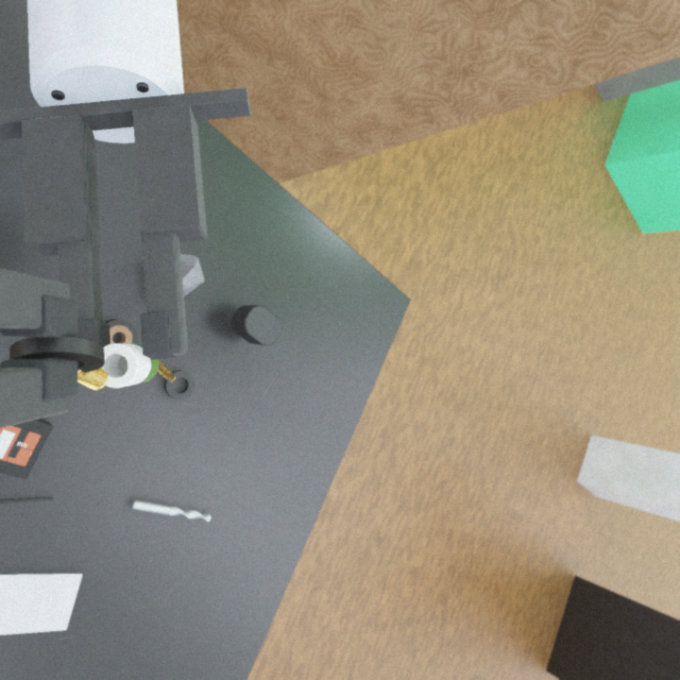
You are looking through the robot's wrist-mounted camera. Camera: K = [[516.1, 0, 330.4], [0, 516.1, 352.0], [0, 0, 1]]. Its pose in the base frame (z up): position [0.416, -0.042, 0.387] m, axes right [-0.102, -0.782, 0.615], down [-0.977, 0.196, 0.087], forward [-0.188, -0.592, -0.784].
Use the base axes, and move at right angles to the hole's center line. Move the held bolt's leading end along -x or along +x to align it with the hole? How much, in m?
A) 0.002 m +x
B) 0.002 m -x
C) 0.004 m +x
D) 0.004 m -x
C

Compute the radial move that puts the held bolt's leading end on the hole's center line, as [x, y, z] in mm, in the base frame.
[3.8, -2.9, 1.1]

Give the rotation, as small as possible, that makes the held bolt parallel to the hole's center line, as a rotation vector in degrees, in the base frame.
[-2, -13, 10]

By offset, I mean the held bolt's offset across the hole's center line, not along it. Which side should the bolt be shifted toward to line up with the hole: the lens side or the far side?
the lens side

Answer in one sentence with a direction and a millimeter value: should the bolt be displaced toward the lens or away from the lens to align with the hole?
It should be displaced 3 mm toward the lens.

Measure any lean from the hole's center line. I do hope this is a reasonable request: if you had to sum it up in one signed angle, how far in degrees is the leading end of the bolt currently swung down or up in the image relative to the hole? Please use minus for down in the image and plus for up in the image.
-16.3°

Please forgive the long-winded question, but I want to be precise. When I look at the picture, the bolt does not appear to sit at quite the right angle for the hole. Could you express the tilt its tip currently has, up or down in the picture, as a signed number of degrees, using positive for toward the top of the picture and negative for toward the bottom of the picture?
-16.3°

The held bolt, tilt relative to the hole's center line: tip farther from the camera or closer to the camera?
Farther

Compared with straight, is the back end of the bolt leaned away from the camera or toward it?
Toward the camera

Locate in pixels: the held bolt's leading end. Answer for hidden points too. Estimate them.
[97, 378]

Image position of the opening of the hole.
[115, 365]

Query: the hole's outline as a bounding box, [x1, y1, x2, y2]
[103, 353, 127, 377]

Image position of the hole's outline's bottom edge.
[117, 377]

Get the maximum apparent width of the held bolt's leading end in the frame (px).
23

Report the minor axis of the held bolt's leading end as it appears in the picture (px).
20

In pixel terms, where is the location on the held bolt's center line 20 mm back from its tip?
[72, 364]

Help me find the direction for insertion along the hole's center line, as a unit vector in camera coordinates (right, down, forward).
[-0.04, -0.01, 1.00]

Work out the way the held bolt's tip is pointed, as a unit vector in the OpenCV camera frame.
[-0.05, 0.27, 0.96]

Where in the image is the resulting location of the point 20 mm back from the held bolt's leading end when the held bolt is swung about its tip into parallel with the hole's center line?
[71, 382]

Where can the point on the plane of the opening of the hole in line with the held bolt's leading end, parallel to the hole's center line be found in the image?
[108, 377]

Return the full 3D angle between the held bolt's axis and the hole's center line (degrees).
16.5
